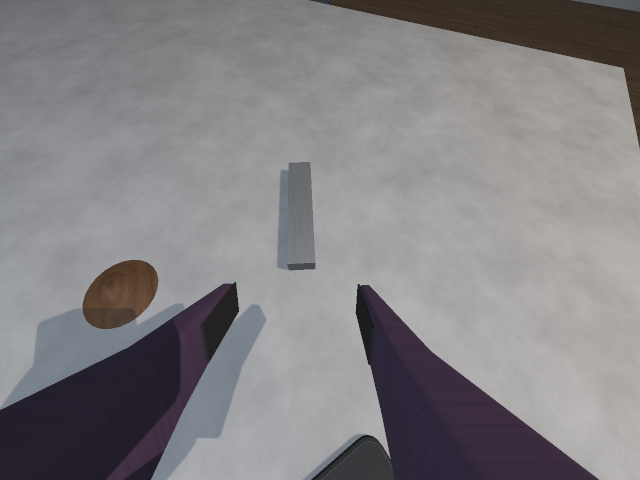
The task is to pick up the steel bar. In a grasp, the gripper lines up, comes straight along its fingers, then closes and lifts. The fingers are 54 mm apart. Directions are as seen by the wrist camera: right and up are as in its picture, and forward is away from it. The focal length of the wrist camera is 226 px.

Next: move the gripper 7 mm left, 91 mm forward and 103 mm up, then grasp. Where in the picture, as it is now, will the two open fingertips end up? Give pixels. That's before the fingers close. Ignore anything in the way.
(268, 150) and (330, 151)

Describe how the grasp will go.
The fingers miss it, and close on air.
